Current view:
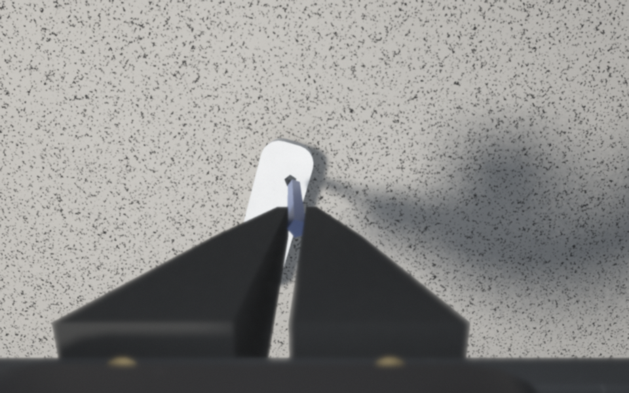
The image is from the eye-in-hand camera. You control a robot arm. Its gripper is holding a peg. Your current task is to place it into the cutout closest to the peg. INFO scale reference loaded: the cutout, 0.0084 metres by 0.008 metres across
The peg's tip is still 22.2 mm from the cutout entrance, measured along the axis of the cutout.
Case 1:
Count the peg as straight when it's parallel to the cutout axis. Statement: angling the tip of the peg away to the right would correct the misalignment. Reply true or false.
true
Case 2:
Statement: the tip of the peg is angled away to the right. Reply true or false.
false
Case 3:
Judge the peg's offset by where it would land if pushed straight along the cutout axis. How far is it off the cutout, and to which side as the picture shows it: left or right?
3.3 mm to the right
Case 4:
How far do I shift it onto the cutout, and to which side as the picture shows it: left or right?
3.3 mm to the left
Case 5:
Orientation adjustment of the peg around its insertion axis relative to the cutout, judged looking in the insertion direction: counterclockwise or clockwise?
clockwise
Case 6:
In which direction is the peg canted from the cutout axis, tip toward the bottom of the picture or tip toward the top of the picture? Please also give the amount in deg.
up, 1.9 deg
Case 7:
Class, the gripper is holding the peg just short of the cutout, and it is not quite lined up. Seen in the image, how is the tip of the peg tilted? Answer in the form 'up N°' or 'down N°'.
up 1.9°
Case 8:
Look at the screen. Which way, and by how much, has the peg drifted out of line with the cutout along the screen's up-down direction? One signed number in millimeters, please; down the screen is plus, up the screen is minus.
-1.4 mm
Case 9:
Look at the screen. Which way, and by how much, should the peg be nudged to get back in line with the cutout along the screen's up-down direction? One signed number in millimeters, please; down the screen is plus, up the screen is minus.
+1.4 mm
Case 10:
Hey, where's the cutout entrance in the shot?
[290, 180]
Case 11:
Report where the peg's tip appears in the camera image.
[294, 185]
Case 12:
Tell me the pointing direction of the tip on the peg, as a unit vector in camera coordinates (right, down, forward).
[-0.07, -0.27, 0.96]
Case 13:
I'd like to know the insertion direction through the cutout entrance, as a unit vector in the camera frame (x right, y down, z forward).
[-0.02, -0.24, 0.97]
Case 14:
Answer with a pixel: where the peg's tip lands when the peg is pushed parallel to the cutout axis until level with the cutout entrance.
[295, 178]
